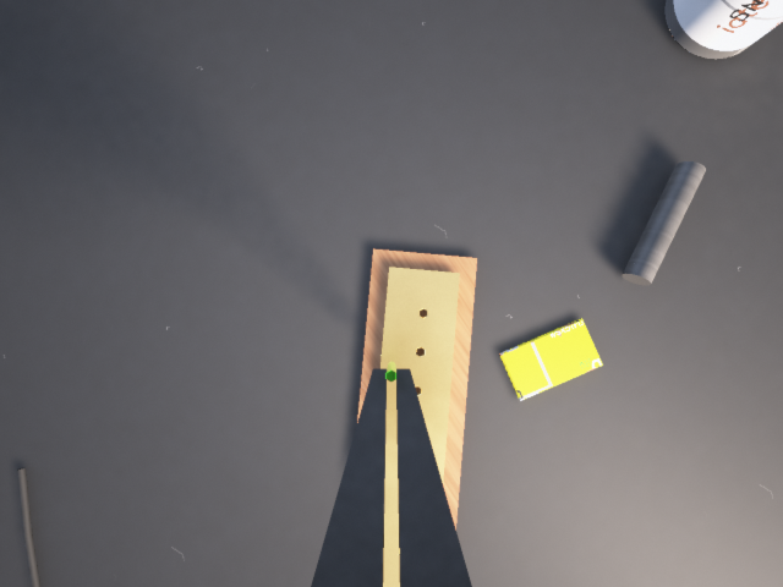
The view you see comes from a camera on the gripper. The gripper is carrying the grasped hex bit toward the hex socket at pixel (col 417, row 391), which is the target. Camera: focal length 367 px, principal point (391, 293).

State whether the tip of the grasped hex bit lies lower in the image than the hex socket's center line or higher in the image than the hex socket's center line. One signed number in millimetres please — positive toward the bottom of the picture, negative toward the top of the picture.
-11
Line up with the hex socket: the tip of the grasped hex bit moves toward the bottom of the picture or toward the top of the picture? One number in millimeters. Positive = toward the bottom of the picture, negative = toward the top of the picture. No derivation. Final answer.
+11
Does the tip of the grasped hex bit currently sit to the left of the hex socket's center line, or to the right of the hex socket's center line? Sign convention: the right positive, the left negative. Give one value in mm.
-10
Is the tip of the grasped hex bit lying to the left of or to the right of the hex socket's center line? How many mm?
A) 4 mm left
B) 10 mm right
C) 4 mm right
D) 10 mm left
D
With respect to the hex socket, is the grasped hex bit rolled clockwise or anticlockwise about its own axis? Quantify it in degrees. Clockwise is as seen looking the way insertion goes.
Unclear from this view: somewhere between 3° clockwise and 35° anticlockwise. A closer look or another angle would help.
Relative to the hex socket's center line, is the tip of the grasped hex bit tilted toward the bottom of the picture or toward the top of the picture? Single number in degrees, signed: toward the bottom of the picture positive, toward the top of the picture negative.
+5
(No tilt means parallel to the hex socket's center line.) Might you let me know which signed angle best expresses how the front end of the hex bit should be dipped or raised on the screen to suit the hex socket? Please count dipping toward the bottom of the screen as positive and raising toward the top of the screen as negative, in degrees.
-5°
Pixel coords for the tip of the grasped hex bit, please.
(391, 365)
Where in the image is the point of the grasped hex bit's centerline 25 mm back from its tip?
(391, 369)
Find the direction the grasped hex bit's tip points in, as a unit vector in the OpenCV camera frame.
[0.00, 0.14, 0.99]
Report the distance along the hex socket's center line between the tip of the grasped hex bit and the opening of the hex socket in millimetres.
Hard to tell when looking along the axis: probably 0 to 15 mm. A look from the side would help.
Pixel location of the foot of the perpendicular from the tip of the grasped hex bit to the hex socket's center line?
(418, 394)
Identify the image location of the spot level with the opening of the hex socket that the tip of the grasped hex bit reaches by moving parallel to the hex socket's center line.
(391, 363)
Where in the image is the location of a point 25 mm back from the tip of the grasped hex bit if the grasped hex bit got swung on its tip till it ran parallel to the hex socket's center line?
(391, 376)
